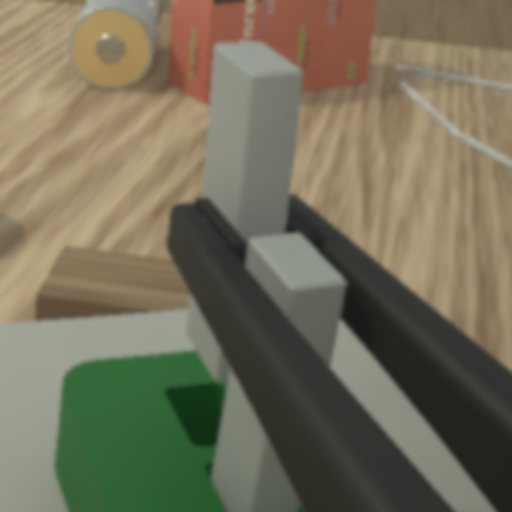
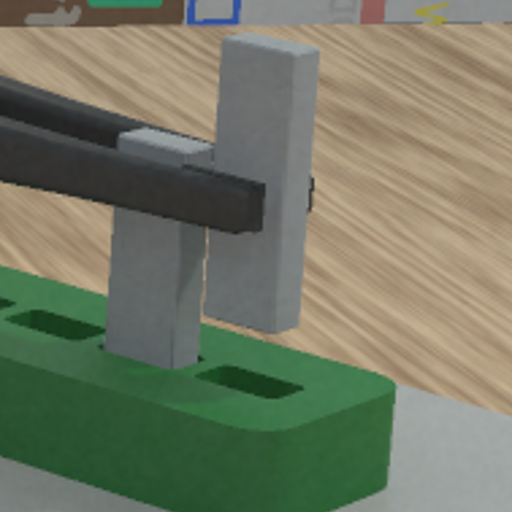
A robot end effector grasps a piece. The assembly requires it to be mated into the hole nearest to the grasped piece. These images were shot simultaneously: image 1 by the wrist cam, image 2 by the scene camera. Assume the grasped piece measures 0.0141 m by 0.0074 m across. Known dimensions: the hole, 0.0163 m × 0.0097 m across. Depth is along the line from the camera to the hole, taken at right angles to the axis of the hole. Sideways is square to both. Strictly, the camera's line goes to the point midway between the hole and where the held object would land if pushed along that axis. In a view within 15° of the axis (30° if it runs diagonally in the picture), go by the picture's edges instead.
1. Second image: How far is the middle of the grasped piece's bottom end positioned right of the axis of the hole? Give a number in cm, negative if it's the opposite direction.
-0.1

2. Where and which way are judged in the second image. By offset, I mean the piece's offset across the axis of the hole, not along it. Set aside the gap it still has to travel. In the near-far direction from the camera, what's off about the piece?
It's too near the camera.

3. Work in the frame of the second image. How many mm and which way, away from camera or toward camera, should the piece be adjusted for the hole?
1 mm away from the camera.

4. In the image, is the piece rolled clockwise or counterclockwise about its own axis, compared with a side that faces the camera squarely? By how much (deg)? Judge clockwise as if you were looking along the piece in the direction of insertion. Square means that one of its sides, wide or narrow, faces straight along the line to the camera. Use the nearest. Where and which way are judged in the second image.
36° clockwise
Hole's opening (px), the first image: (207, 413)
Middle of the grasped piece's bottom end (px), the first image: (223, 355)
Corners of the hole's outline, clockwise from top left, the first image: (161, 387), (220, 381), (256, 440), (194, 448)
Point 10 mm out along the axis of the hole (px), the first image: (216, 357)
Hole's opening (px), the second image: (249, 382)
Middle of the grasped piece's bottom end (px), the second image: (250, 321)
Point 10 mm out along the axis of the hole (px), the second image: (254, 321)
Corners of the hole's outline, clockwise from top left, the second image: (189, 376), (226, 363), (309, 388), (272, 400)
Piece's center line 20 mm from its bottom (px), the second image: (259, 199)
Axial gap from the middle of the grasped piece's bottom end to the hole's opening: 1.0 cm
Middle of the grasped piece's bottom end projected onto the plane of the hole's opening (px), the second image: (246, 383)
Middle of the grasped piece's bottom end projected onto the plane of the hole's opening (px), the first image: (213, 412)

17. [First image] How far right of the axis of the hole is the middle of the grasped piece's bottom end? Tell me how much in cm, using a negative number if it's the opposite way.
0.1

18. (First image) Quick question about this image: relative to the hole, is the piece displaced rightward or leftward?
It's displaced rightward.
